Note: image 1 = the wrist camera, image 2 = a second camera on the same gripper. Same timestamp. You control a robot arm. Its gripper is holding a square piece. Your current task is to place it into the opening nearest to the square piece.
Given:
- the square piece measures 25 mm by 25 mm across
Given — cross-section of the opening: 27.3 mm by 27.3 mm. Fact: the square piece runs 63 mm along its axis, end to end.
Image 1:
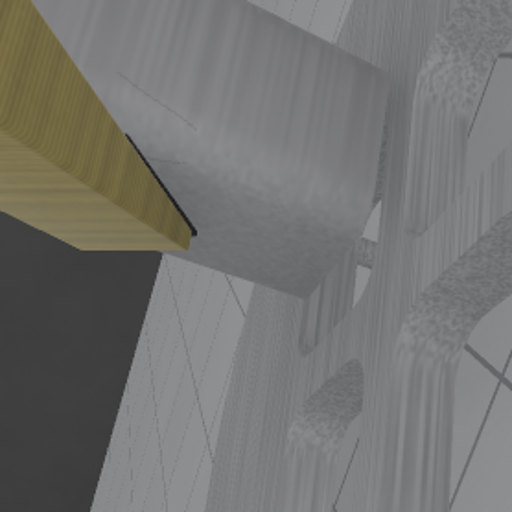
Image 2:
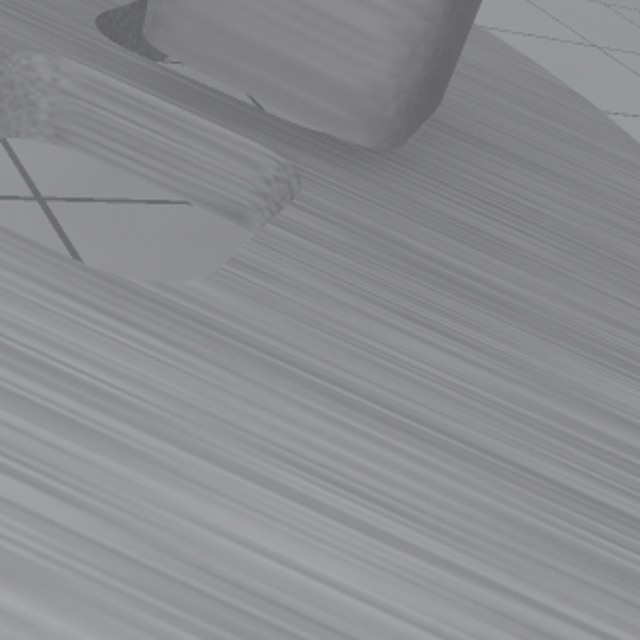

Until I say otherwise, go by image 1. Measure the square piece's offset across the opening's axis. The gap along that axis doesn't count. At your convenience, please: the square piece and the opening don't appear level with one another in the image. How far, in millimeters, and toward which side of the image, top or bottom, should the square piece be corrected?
Toward the bottom, 6.5 mm

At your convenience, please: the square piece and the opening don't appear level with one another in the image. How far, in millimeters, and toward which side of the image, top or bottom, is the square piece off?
Toward the top, 6.5 mm

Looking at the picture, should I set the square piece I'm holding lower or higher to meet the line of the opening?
lower
